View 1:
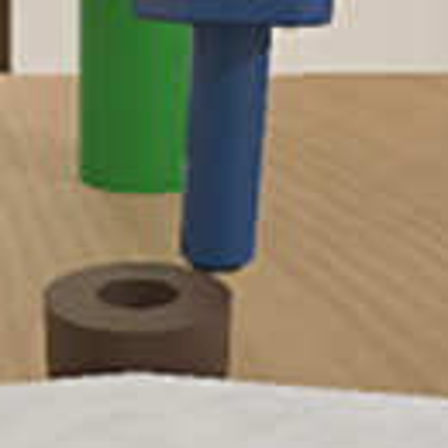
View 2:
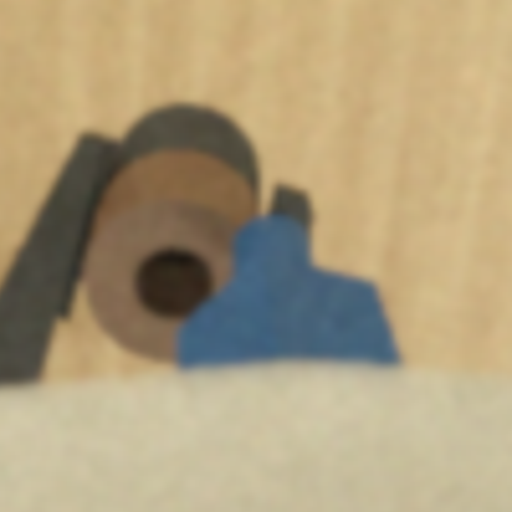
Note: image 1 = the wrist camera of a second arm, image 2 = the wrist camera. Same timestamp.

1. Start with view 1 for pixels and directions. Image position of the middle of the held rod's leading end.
x=215, y=266

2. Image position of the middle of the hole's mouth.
x=137, y=293

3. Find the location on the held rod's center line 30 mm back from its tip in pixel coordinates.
x=232, y=8

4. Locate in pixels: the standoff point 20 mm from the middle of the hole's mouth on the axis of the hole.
x=137, y=116

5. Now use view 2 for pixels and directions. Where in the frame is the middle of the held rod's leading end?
x=270, y=246

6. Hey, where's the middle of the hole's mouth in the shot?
x=174, y=284

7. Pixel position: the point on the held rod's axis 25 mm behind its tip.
x=286, y=338

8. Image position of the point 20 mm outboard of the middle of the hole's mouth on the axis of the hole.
x=165, y=364

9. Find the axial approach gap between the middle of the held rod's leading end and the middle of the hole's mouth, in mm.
0.3 mm

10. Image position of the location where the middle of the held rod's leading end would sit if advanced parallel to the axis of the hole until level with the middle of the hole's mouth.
x=270, y=245

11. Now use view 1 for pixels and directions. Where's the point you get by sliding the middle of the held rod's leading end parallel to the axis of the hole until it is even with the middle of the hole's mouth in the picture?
x=215, y=269

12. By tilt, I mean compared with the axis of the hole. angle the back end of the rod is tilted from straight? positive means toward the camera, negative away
-2.2°

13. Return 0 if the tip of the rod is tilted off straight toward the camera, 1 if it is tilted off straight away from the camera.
0

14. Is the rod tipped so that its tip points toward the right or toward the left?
Its tip points toward the left.

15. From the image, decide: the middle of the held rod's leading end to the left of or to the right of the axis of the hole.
right

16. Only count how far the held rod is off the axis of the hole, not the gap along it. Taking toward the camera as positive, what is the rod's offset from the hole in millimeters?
-8.4 mm

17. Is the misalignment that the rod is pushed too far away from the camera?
Yes

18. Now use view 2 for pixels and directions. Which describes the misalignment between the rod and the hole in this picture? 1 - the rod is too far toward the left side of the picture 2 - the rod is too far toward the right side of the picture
2
